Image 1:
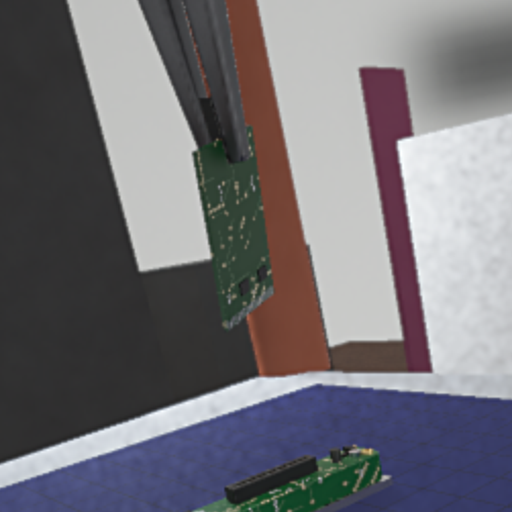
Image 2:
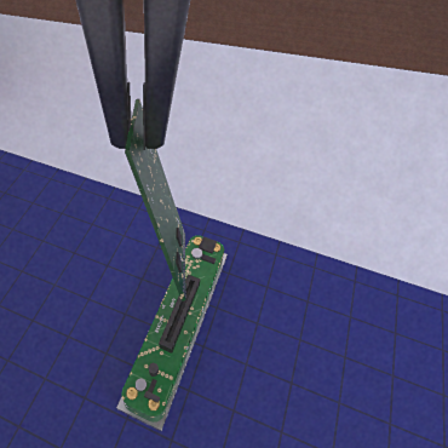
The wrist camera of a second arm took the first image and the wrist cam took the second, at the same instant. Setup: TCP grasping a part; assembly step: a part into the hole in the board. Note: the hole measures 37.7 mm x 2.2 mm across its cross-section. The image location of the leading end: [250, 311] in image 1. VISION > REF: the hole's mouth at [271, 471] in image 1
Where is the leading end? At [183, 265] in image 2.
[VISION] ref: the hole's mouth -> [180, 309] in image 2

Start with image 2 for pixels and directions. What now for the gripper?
Swing the part's top 16° right and 14° toward the camera, pivoting on its leading end. Twist it 23° clockwise, as seen from its top. Shift the part 9.9 mm away from the camera. Then guide it straight in.
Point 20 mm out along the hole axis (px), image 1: [261, 427]
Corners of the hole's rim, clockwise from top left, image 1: [232, 485], [304, 456], [307, 457], [235, 486]
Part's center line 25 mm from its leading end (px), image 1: [241, 254]
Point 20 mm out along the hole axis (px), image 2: [181, 293]
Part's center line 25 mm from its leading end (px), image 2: [167, 220]
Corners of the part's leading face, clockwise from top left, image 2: [181, 235], [185, 234], [185, 300], [181, 301]
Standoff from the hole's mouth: 67.8 mm
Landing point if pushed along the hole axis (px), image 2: [179, 327]
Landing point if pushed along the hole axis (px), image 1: [284, 463]

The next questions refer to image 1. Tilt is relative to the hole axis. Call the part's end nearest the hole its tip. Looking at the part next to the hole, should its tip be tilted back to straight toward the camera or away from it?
Its tip should be tilted back toward the camera.

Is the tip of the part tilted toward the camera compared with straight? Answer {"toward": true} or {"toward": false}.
{"toward": false}
